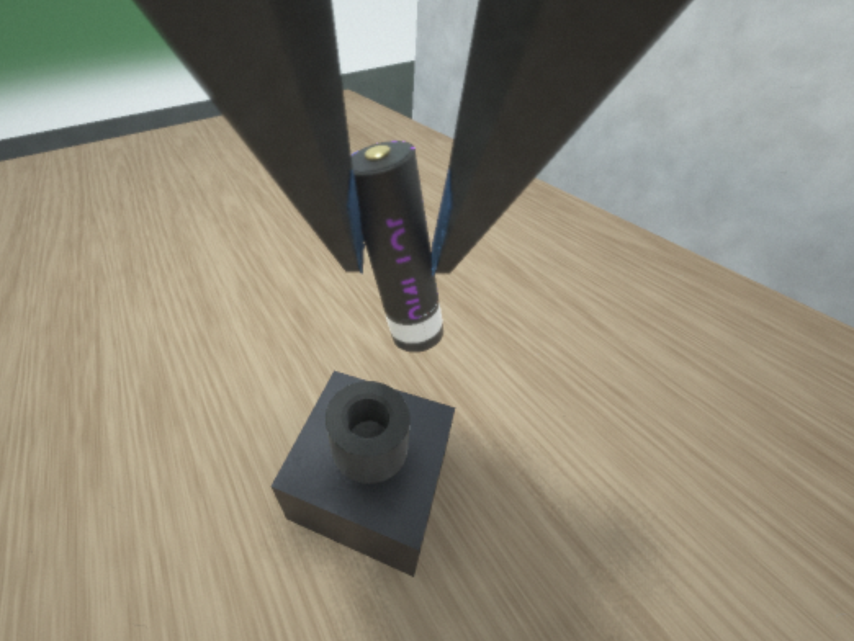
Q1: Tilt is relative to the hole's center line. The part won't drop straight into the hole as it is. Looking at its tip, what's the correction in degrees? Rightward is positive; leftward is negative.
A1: -12°
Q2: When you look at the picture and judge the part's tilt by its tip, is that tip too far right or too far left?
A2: The tip is too far right.
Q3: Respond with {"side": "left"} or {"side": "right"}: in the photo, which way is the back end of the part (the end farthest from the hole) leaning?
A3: {"side": "left"}
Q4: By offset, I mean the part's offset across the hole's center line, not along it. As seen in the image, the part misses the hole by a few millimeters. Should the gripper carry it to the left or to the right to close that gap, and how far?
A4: To the left, 19 mm
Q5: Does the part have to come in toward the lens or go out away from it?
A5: in
